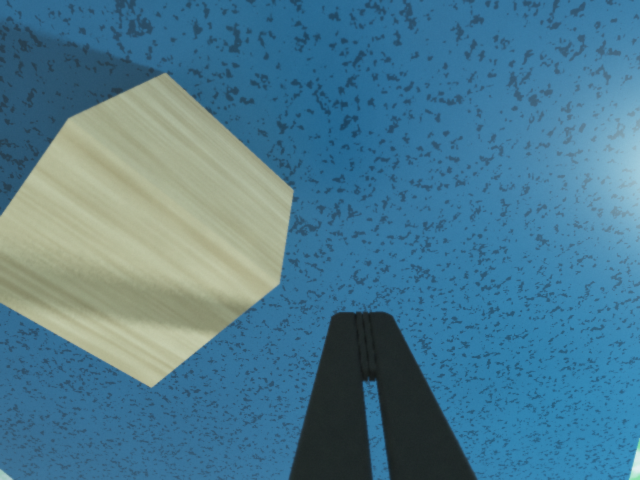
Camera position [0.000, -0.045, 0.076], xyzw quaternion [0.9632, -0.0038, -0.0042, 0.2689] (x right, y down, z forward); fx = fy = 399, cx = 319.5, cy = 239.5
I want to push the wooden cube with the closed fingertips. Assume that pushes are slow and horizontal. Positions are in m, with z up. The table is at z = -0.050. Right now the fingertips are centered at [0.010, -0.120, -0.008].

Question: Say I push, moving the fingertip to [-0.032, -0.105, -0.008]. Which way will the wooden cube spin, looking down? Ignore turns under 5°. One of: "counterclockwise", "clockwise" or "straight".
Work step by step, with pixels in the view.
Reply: The push goes from [361, 316] to [202, 273].
In the view, it goes mostly left.
The center of mass is at [158, 225]. Projected to the push's height, it's at [137, 255].
The push's line passes through the center of mass.
Pushing left, through the center of mass, slides it with almost no turn.
Answer: straight

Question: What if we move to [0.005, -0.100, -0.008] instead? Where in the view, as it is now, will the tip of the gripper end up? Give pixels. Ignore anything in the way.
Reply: [343, 254]

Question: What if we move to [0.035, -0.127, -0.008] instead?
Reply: [448, 333]

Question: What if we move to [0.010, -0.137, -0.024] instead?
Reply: [354, 322]

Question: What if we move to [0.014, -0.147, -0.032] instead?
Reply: [363, 328]

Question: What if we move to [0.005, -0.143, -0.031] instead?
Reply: [338, 320]

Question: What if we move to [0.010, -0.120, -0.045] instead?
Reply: [353, 246]
